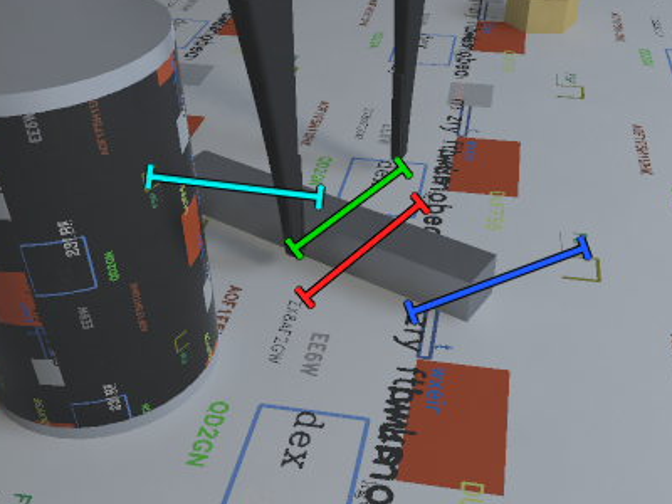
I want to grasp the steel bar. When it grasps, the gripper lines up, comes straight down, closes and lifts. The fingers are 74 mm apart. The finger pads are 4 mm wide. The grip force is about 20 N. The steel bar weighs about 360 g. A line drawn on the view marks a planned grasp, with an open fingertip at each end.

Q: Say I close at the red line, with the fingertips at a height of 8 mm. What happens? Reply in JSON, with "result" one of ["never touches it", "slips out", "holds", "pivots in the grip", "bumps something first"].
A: {"result": "holds"}
